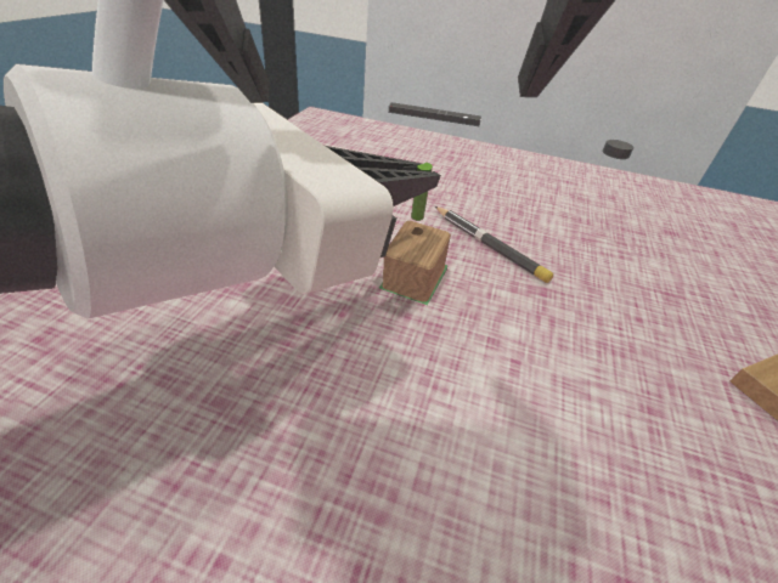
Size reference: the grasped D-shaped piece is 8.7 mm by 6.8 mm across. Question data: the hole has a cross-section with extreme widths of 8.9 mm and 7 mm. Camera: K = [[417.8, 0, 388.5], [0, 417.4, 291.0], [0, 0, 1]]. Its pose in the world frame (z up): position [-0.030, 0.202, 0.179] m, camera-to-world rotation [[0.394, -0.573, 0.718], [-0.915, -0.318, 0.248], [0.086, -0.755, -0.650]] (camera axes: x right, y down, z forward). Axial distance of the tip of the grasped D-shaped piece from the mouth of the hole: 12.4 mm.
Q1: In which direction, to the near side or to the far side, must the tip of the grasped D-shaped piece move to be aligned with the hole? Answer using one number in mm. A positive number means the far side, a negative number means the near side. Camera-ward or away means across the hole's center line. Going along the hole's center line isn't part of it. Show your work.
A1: Tip at [417, 216], hole at [416, 231]
Gap along the axis ≈ 12.4 mm
Pushed straight in, it lands at [415, 232]
Its miss has a component of 1.3 px to the near side
Scale that way ≈ 0.95 px/mm
Offset = 1.3 / 0.95 = 1.4 mm
Final answer: 1.4

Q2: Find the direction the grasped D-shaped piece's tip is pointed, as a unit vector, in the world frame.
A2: [0.14, 0.04, -0.99]

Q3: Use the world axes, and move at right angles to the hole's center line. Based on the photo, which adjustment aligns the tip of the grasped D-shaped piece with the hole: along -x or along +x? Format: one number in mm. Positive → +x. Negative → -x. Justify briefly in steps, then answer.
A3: Move right ≈ 0.5 mm, along [0.29, -0.96, 0.03]
Move to the far side ≈ 1.4 mm, along [0.95, 0.29, 0.10]
x: 0.5 × 0.29 + 1.4 × 0.95 = 1.5 mm
Final answer: 1.5

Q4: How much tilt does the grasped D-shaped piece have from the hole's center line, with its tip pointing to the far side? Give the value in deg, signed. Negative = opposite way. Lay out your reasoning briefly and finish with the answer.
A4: If it were straight, the grasped D-shaped piece would be seen about 54° from end-on
It's seen about 52° from end-on
Its rear end leans 54 - 52 = 2° to the near side, so its tip points to the far side
Final answer: 2

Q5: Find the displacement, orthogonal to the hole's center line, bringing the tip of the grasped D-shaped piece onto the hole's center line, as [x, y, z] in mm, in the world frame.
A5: [1.4, -0.1, 0.2]
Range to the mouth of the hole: 27.6 cm
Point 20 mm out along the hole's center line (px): [419, 205]
